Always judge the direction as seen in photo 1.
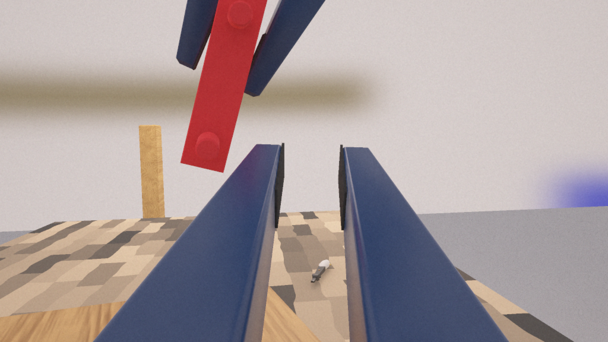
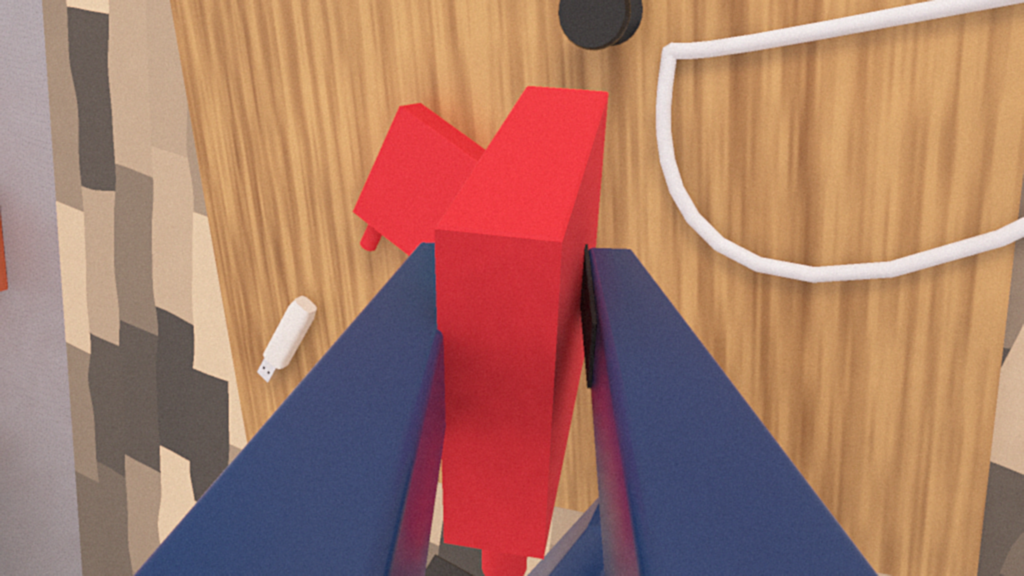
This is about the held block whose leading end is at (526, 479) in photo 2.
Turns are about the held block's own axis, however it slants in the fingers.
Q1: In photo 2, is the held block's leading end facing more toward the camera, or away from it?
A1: Away
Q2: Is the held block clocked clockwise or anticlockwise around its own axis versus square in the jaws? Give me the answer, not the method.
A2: Anticlockwise
